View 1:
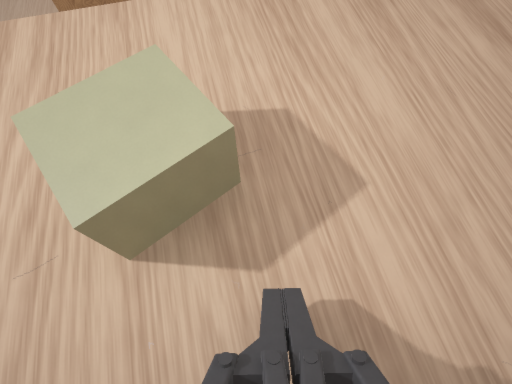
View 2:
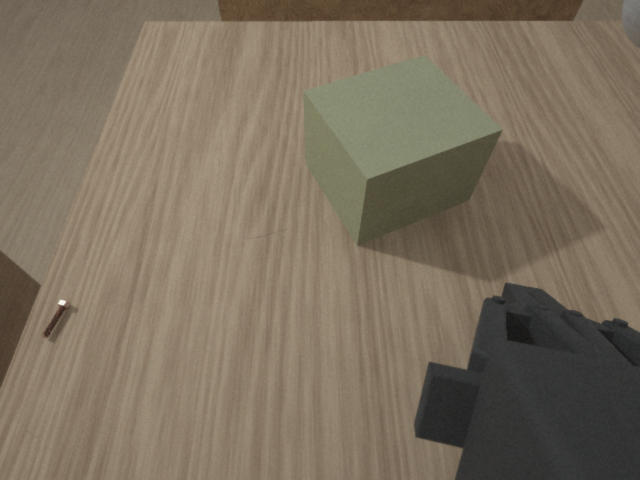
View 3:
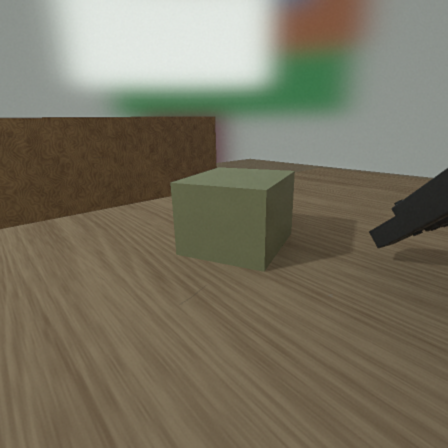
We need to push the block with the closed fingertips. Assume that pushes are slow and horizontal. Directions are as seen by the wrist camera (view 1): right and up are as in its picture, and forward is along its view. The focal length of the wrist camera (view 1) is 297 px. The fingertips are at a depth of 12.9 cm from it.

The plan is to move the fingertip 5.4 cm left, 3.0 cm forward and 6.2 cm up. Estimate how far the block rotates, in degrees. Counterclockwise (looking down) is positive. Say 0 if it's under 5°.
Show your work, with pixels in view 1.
The push goes from (281, 299) to (175, 162).
In view 1, it goes mostly up.
The center of mass is at (142, 154). Projected to the push's height, it's at (149, 164).
The push's line passes right of the center of mass.
Pushing up, right of the center of mass, turns it counterclockwise.
Answer: 14
